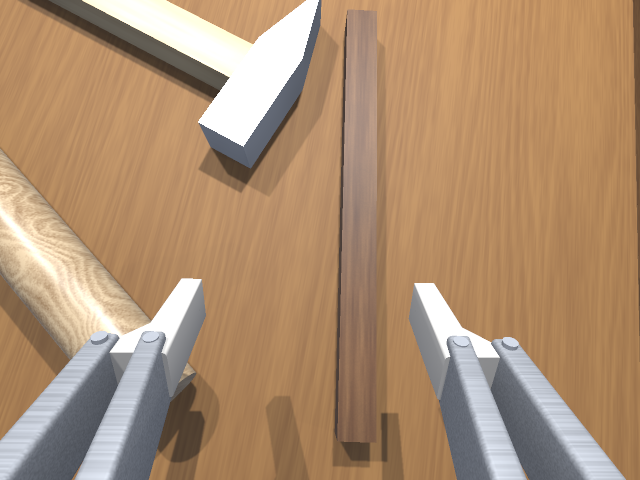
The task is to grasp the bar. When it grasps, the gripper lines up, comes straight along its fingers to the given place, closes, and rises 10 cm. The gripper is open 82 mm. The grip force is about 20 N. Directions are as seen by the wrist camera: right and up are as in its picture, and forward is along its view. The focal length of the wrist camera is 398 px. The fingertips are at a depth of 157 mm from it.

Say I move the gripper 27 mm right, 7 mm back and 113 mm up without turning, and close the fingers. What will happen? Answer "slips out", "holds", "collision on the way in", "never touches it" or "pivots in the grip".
never touches it
